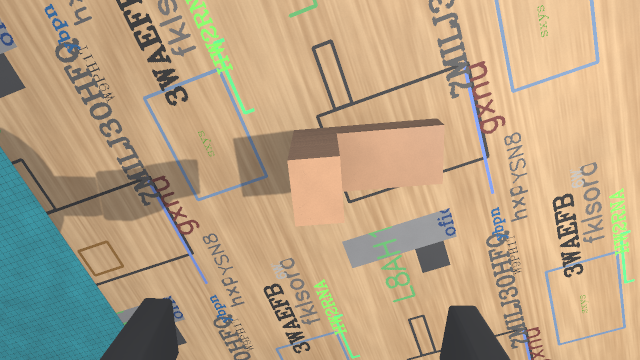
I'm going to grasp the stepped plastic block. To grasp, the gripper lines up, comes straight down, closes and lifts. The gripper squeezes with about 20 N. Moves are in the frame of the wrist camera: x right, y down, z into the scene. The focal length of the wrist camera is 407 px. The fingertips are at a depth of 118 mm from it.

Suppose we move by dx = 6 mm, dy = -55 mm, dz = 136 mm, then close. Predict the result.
It's held firmly, and lifts cleanly.
